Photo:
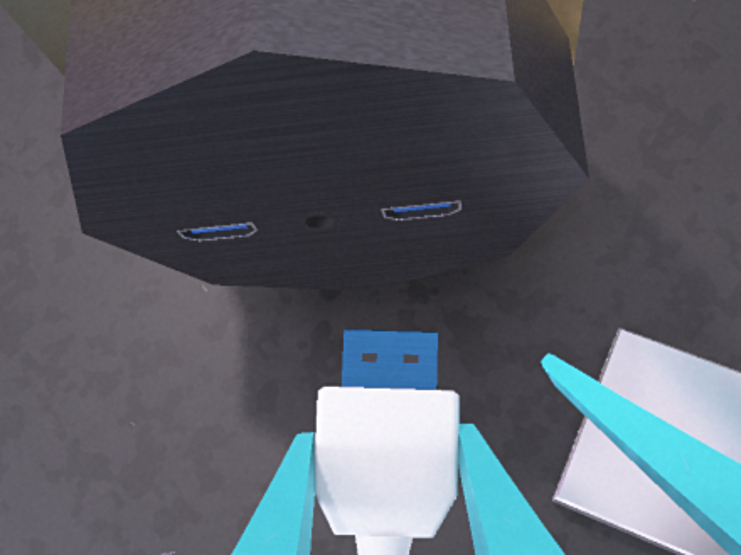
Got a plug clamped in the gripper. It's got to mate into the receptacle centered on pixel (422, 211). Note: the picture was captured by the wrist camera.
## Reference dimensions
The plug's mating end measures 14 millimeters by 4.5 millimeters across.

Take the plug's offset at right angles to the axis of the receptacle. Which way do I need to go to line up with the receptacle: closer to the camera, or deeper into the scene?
Deeper into the scene.

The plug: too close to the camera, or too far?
Too close

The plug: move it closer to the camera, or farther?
Farther

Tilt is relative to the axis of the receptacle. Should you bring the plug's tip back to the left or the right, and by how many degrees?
The left, 5°

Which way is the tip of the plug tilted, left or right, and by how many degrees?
Right, 5 degrees

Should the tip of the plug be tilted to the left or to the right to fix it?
The tip should be tilted to the left.

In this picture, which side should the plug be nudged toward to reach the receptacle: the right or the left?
It should be nudged toward the right.

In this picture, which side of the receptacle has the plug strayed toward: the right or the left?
It has strayed toward the left.

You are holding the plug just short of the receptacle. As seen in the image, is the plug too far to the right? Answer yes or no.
No

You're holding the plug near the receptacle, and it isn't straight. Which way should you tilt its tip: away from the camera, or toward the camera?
away

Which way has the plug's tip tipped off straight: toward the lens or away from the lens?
Toward the lens, by 7°.
